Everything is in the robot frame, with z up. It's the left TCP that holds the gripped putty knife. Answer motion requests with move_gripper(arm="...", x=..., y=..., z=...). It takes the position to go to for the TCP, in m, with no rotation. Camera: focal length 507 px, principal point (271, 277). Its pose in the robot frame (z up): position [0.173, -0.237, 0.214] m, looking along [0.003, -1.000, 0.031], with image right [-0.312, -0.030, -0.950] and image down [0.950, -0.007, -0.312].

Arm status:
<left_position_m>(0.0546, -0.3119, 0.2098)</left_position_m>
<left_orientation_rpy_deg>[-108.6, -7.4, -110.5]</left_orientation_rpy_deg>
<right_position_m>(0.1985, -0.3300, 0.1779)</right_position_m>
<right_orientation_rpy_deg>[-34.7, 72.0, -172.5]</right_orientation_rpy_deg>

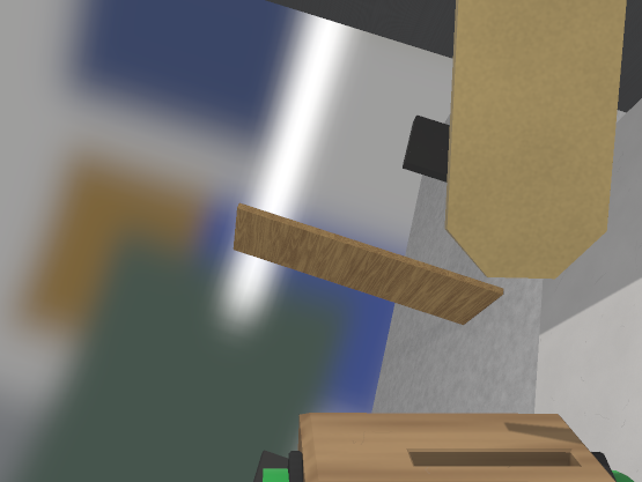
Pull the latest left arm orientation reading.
[-108.6, -7.4, -110.5]

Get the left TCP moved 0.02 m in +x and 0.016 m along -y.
move_gripper(arm="left", x=0.0746, y=-0.3279, z=0.2098)
